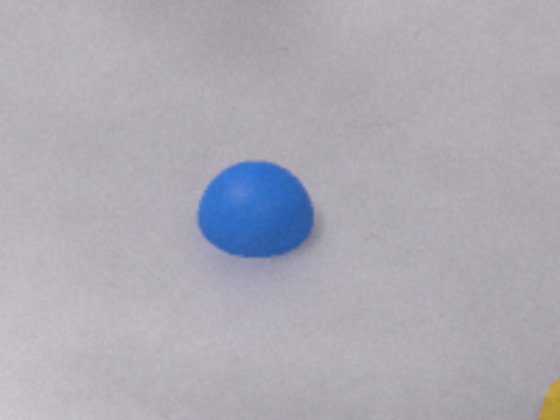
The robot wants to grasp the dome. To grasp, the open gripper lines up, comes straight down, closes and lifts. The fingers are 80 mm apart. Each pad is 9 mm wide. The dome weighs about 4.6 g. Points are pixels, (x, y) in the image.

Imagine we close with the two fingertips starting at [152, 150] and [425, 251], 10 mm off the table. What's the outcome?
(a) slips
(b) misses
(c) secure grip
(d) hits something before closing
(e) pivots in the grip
a
